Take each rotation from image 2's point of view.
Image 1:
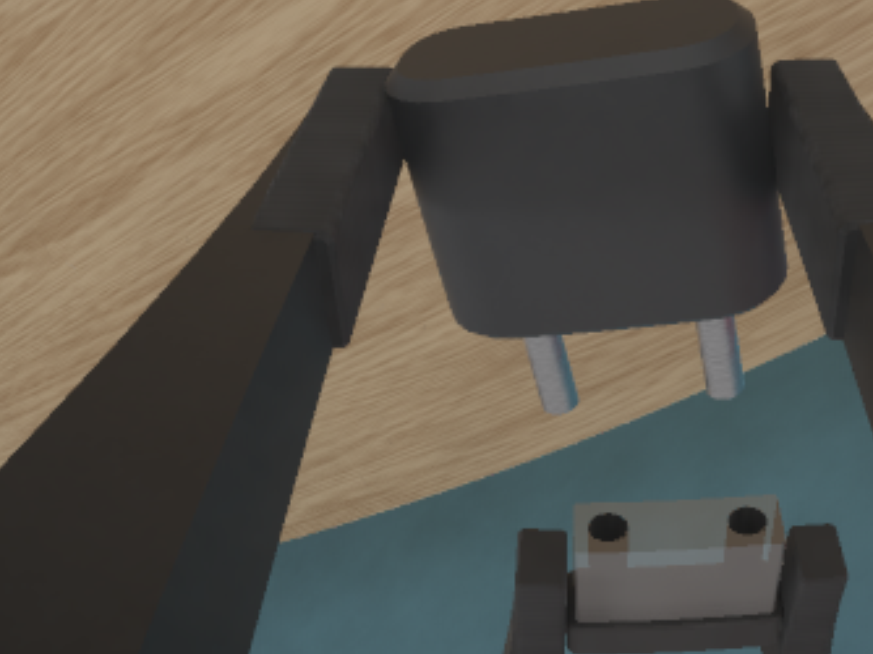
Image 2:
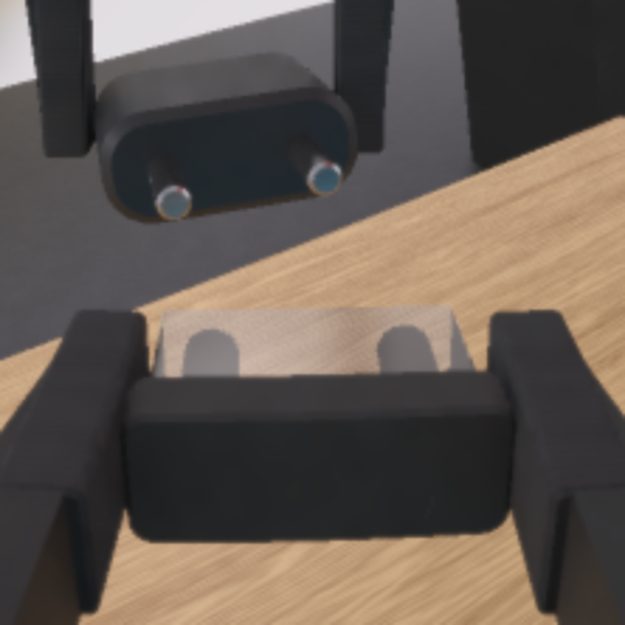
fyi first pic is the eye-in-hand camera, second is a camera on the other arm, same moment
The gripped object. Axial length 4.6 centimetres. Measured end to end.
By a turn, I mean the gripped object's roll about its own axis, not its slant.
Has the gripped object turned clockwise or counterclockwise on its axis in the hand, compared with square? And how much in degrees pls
counterclockwise, 6°
